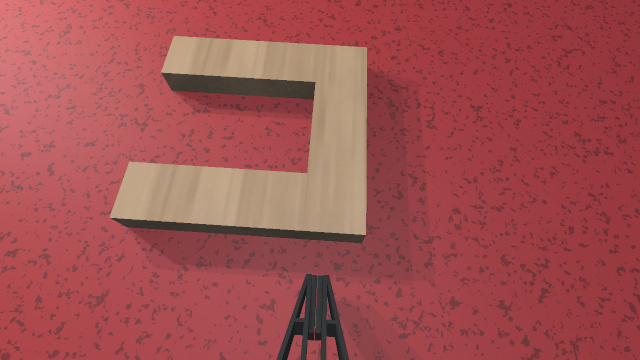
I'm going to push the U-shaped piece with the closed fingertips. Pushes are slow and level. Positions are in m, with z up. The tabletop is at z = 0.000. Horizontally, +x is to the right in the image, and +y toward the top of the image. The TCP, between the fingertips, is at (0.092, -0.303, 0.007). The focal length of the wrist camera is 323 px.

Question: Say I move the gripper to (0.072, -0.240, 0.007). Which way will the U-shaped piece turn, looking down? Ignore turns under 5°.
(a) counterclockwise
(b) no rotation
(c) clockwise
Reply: b

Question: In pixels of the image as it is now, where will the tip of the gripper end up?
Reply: (274, 145)

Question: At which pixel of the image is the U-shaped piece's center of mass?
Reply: (273, 130)
